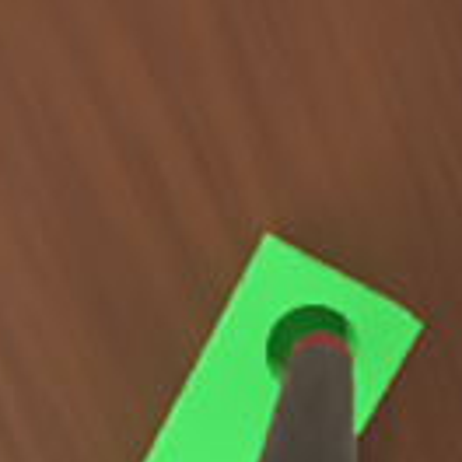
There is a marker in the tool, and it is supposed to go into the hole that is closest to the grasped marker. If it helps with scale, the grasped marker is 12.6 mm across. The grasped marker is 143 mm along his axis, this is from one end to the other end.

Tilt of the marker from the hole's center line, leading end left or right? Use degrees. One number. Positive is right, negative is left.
6
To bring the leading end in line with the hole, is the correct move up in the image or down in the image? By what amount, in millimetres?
1 mm up
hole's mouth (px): (312, 351)
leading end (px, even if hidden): (321, 363)
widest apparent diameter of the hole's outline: 96 px
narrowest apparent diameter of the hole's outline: 93 px
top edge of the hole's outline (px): (313, 304)
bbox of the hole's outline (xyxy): [265, 304, 360, 397]
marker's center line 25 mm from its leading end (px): (317, 392)
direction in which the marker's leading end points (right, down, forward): [0.11, -0.25, 0.96]
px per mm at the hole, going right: 5.0
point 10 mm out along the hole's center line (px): (316, 361)
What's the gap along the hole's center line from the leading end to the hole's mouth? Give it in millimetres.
Unclear when looking along the axis: about 0 to 12 mm. A look from the side would help.
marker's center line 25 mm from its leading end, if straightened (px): (332, 392)
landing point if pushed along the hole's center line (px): (318, 356)
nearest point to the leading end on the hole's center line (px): (315, 358)
